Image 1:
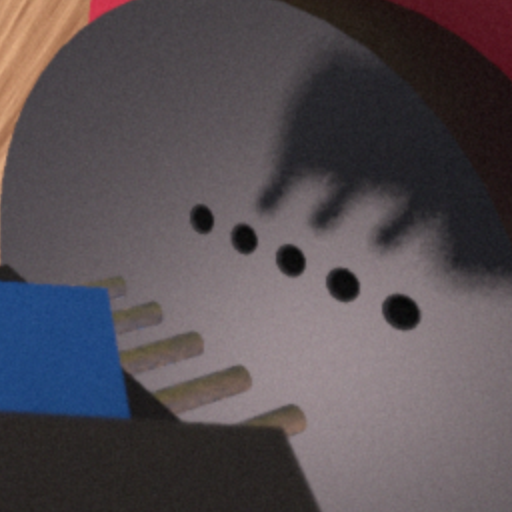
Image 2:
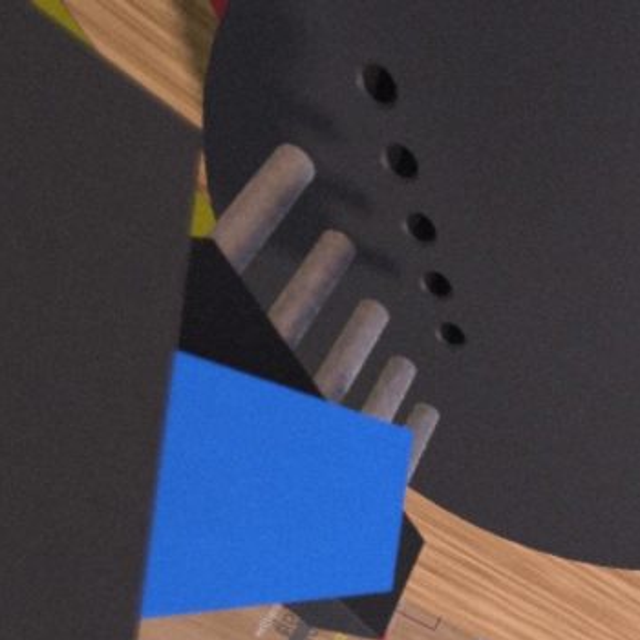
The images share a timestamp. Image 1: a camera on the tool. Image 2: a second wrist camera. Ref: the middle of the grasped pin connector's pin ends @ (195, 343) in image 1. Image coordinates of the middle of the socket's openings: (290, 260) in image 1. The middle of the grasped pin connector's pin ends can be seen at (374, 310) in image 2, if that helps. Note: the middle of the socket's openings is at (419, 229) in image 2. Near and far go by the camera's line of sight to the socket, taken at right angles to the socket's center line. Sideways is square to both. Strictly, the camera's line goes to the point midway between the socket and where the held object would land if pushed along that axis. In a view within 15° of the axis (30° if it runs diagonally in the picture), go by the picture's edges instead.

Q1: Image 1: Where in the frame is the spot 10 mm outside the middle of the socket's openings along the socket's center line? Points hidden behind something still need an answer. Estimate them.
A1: (245, 278)

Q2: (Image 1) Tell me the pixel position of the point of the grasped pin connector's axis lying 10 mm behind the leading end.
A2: (130, 361)

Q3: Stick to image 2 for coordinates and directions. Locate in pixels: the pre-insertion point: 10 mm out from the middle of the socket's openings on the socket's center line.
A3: (384, 270)

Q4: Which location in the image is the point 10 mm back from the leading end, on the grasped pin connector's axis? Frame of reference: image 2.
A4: (333, 380)

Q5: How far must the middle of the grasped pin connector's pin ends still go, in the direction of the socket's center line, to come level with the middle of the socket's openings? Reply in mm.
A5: 21 mm

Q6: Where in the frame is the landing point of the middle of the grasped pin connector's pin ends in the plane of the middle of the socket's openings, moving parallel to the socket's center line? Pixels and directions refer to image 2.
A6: (451, 215)

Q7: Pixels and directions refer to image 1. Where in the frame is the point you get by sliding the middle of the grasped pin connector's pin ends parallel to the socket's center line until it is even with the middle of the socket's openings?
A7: (295, 299)

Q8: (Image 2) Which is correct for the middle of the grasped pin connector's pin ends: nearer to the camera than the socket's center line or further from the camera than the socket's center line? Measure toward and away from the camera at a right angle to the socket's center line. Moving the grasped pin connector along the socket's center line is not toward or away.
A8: Nearer

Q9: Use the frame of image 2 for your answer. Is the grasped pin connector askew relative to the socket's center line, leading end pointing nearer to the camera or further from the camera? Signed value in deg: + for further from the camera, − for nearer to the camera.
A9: -6

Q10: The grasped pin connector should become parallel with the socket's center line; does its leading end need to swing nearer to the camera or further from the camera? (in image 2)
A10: Further

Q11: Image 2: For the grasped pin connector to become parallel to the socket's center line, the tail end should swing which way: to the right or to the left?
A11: Left

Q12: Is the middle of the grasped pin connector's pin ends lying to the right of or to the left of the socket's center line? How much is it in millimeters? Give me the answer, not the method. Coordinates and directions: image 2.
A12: 2 mm right

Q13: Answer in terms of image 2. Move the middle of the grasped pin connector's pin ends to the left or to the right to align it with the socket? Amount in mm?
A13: 2 mm left

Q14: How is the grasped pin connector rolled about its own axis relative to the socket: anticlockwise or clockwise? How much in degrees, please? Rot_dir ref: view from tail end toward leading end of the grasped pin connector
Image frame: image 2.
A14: 1° anticlockwise
